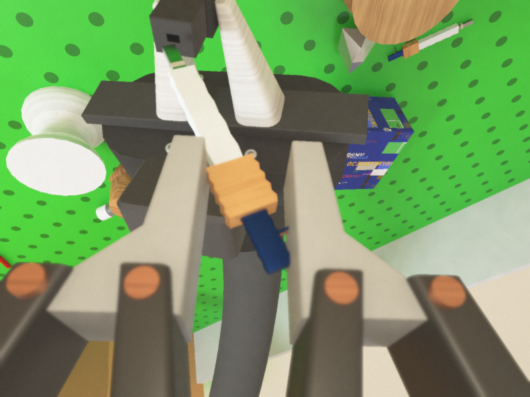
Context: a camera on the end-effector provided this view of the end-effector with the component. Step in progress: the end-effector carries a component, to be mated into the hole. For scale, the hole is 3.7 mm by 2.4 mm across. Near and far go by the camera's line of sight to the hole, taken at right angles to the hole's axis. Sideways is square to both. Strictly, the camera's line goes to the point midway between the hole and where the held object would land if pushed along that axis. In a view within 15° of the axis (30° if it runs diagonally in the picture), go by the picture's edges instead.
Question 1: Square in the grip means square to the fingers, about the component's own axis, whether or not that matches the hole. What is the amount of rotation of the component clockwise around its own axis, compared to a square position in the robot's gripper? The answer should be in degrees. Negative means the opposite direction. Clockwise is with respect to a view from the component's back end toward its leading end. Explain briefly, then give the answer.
Across its leading end, its midline runs from [162, 49] to [175, 47]
Square in the fingers, that would run from [162, 49] to [175, 47]
So it's rolled about 0°
Final answer: 0
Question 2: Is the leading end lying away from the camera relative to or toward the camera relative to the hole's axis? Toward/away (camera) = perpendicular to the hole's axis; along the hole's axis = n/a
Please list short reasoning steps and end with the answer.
Leading end at [168, 48], hole at [173, 38]
Gap along the axis ≈ 6.3 mm
Pushed straight in, it lands at [176, 36]
Its miss has a component of 4.0 px toward the camera
Scale that way ≈ 2.85 px/mm
Offset = 4.0 / 2.85 = 1.4 mm
Final answer: toward
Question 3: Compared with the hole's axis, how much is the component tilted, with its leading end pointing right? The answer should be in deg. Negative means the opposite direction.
-29
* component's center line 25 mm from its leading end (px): [199, 108]
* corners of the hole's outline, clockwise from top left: [165, 33], [178, 35], [179, 43], [167, 41]
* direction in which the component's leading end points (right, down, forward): [-0.42, -0.78, 0.47]
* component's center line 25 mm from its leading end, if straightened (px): [134, 109]
